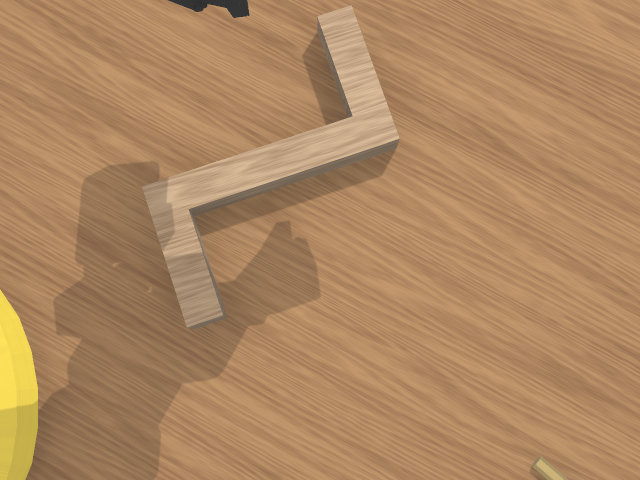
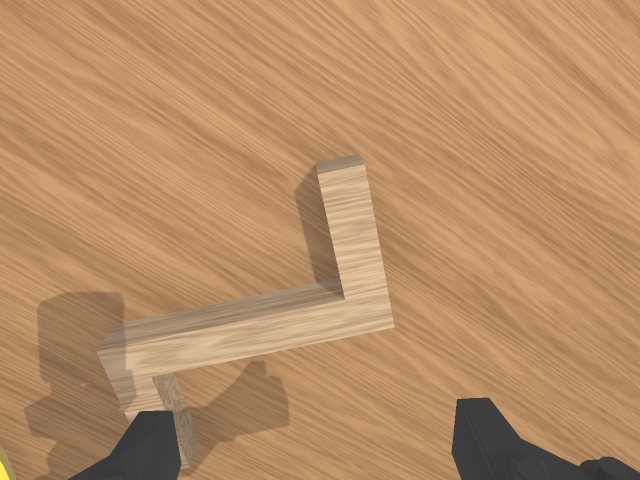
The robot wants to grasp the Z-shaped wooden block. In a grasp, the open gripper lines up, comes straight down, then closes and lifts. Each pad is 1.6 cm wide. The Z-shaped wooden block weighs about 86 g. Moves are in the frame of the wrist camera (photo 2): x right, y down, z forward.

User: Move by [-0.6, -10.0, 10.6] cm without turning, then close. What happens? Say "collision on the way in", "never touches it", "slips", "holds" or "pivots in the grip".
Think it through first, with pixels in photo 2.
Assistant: Open fingertips: [235, 119] and [375, 116]
Their height above the table: 0.6 cm
Way in: clear.
Between the pads: nothing. They close 1.0 cm to the side of it.
Answer: never touches it

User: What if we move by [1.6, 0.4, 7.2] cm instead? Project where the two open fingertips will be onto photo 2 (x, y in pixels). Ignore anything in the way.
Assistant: [274, 370] and [440, 363]

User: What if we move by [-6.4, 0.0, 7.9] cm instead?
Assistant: [76, 354] and [237, 348]

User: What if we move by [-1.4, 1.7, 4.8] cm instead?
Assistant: [180, 426] and [372, 418]

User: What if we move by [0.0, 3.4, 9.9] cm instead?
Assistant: [245, 419] and [390, 413]
